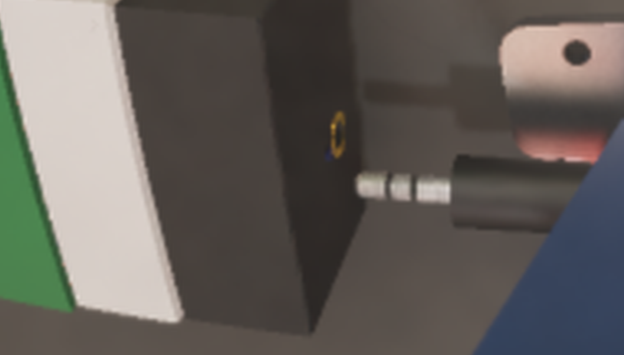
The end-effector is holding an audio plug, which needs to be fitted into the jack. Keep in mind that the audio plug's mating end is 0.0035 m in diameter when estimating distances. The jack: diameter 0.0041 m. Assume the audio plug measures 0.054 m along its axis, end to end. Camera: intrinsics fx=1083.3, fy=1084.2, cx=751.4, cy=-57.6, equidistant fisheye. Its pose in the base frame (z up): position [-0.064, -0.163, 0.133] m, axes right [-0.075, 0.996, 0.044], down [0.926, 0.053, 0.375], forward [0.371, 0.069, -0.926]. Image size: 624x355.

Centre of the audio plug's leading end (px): (358, 183)
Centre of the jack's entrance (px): (338, 134)
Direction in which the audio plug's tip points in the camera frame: [-1.00, -0.04, -0.06]
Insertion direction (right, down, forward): [-1.00, -0.05, -0.07]
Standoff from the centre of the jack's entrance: 2.2 mm
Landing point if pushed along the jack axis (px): (343, 182)
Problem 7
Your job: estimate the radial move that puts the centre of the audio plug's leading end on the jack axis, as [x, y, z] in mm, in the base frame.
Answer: [-7.6, 0.0, -0.3]
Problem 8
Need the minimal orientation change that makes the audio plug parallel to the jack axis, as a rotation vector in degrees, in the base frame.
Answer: [0, 0, -1]
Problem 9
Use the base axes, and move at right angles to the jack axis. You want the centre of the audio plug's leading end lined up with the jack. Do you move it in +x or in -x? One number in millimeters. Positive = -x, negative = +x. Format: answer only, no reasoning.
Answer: 7.6
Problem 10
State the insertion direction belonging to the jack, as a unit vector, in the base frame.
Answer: [0.00, -1.00, 0.00]
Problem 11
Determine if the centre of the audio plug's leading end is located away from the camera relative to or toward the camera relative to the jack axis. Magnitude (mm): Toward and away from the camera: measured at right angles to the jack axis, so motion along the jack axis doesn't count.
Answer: Away, 4.1 mm
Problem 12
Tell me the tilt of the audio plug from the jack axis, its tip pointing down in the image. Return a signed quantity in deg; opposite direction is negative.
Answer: 1
